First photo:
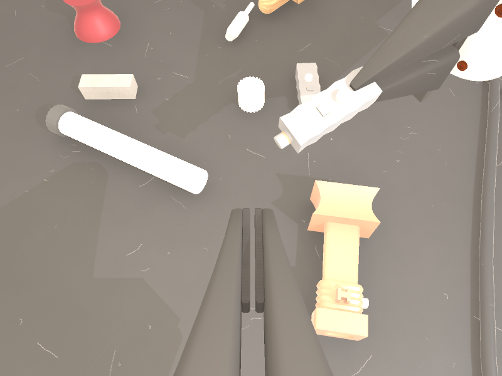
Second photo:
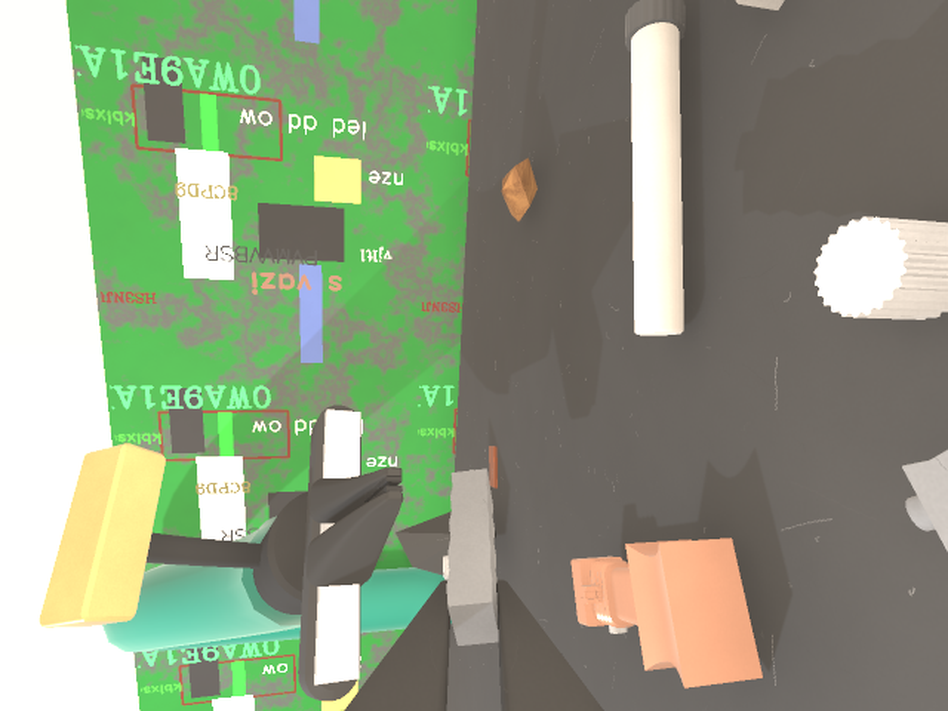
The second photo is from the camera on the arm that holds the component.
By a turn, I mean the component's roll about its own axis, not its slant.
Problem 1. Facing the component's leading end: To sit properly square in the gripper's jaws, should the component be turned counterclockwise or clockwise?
Counterclockwise
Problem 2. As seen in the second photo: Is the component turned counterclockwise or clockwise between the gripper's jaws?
Counterclockwise
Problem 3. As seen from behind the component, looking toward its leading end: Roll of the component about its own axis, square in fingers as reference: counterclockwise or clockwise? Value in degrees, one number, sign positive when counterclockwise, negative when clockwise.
8
